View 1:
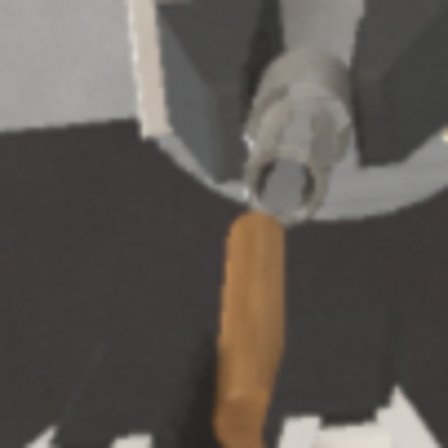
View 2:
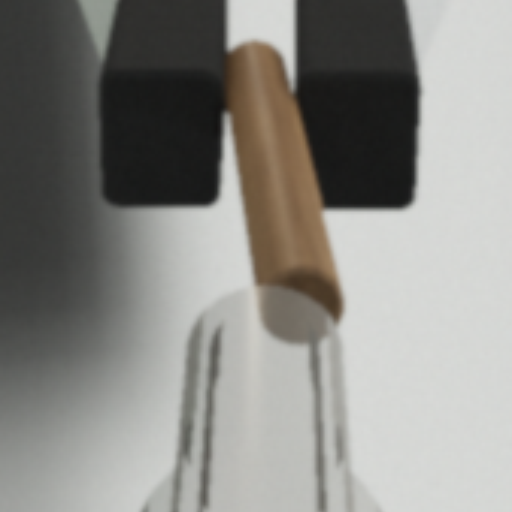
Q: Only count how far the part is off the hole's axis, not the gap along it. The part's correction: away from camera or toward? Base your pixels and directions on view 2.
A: Toward the camera.
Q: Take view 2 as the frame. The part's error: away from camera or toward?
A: Away from the camera.
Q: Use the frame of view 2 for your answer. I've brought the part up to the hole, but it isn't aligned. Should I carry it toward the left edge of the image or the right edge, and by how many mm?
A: The left edge, 2 mm
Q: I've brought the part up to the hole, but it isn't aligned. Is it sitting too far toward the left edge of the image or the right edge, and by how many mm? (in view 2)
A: The right edge, 2 mm
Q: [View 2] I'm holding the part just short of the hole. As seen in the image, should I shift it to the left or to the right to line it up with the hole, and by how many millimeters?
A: To the left, 2 mm
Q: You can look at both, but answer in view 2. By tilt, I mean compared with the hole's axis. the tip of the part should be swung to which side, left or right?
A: left
